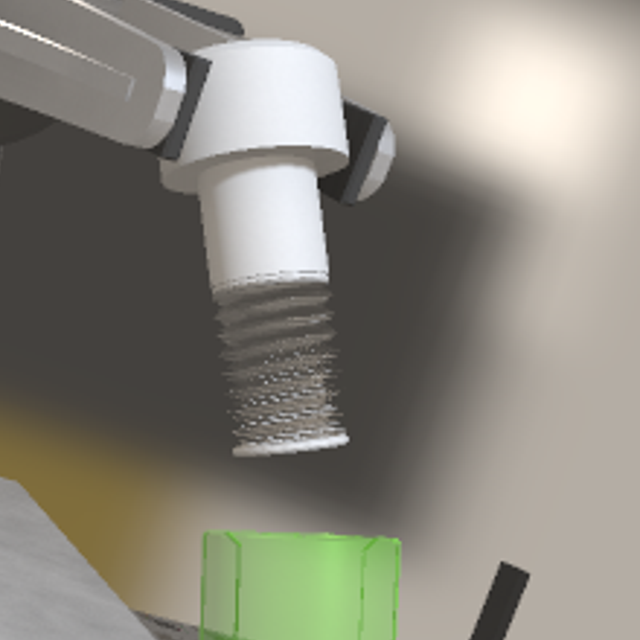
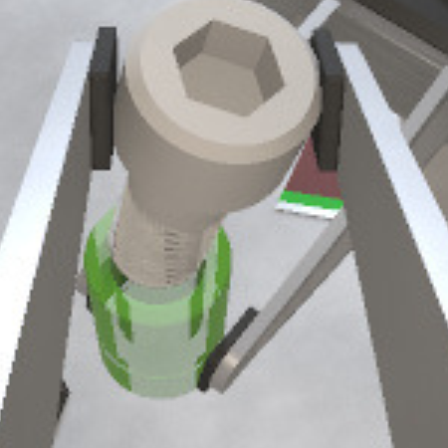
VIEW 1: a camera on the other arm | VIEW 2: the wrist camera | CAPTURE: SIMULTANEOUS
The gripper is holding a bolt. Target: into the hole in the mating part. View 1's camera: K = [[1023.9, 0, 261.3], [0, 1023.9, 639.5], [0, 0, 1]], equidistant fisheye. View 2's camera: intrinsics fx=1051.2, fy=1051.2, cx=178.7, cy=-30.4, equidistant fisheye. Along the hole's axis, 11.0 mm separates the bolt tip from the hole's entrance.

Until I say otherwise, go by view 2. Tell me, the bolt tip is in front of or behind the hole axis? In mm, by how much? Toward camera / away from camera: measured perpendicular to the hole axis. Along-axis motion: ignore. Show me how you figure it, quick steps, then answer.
View 2: tip at (155,245), hole at (157,257)
View 1: tip at (291,450), hole at (301,534)
Let g be the gap along the axis, d the offset away from view 2's camera, and s the offset to the right in view 2
s ≈ -0.3 mm
In view 2 it looks 1.9 mm out along the axis: 0.42 g + 0.91 d = 1.9
In view 1 it looks 11.1 mm out along the axis: 1.0 g - 0.01 d - 0.01 s = 11.1
Solving: g = 11.1 mm, d = -3.0 mm
=> 3.0 mm in front

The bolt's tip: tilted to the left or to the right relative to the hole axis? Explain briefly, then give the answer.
Tip at (155,245)
50 mm back along its center line: (224,78)
If it were straight, that would be at (148,69)
The difference has a component of 75.3 px to the right
At about 8.21 px/mm, that's 75.3 / 8.21 = 9.2 mm
Its back end leans asin(9.2 / 50) = 11° that way, so its tip points to the left
=> left

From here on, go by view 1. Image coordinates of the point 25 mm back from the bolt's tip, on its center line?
(267,263)

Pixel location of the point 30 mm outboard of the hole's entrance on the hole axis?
(309,305)

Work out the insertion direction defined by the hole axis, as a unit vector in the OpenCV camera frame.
[-0.04, 0.99, 0.12]

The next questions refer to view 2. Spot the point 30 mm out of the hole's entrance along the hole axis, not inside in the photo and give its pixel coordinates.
(154,172)

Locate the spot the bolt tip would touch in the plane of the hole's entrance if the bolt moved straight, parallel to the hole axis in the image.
(156,273)

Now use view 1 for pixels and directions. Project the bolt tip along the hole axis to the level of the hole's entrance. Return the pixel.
(288,533)

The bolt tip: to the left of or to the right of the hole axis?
left

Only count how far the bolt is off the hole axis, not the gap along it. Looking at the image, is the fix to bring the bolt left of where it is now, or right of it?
The fix is to bring it right.
